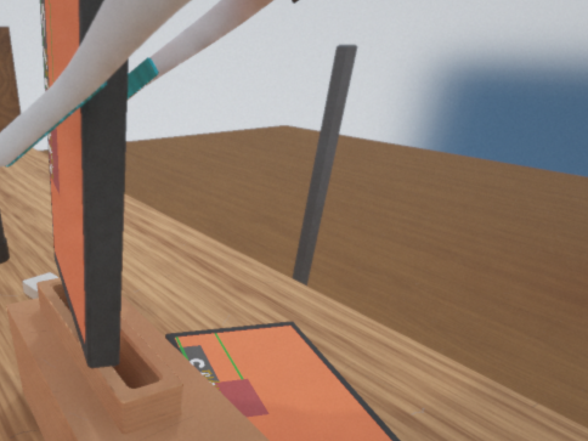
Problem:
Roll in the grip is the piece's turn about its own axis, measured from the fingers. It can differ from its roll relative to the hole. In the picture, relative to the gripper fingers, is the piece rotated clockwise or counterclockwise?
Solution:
It's rotated counterclockwise.
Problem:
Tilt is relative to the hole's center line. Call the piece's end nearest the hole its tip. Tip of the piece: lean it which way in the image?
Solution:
Right
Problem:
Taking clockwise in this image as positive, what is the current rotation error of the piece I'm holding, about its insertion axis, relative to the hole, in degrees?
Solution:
+11°
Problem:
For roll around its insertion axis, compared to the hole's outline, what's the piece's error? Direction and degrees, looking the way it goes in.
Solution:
Clockwise 11°
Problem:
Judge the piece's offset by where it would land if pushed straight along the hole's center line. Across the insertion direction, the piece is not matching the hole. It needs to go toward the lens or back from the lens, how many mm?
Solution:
Back from the lens, 4.6 mm.
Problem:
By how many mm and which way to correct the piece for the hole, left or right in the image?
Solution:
4.5 mm right
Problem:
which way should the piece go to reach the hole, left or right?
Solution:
right
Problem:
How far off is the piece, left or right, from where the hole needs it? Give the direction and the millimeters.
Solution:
4.5 mm left
